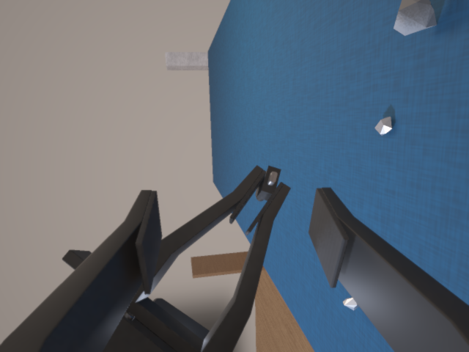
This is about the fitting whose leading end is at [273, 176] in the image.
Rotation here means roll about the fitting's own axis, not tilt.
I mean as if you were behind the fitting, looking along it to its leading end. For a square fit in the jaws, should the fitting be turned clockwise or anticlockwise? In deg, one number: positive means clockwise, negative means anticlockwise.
-19
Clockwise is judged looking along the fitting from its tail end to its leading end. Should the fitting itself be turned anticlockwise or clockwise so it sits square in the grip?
anticlockwise
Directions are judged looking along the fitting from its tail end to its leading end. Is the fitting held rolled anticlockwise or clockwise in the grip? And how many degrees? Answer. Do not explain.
19° clockwise
